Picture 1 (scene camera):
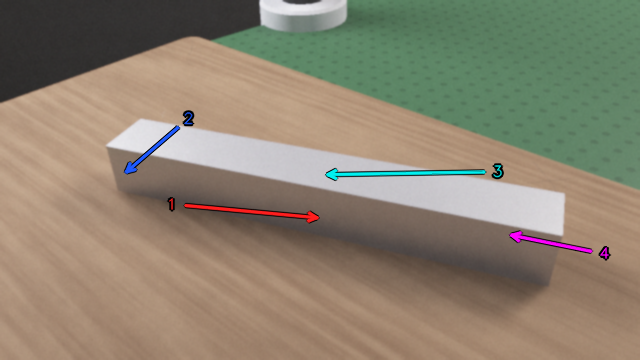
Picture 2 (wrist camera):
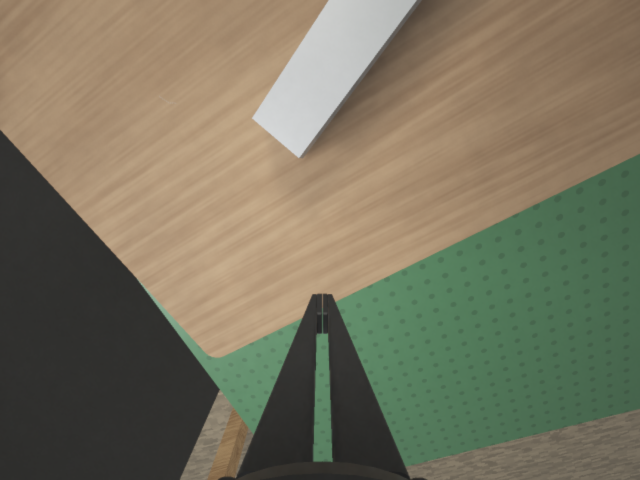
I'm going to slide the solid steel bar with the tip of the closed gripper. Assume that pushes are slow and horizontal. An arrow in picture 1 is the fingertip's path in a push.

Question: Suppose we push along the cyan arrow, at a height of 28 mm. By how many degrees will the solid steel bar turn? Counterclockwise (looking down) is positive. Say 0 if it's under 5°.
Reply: -10
